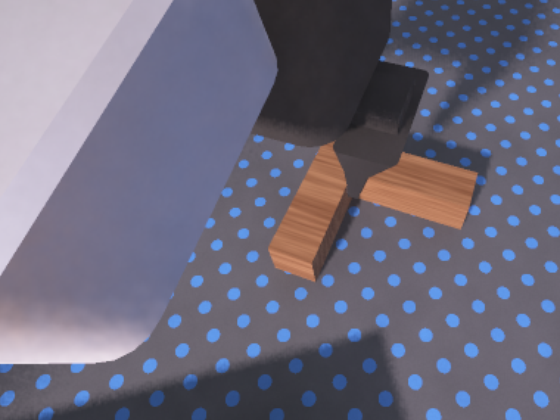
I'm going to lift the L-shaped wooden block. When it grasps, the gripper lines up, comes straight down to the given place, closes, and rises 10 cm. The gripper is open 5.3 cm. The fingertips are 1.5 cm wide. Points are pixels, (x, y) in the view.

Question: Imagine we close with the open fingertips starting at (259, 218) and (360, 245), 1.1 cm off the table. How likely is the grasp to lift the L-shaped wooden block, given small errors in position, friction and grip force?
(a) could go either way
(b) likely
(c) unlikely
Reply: b
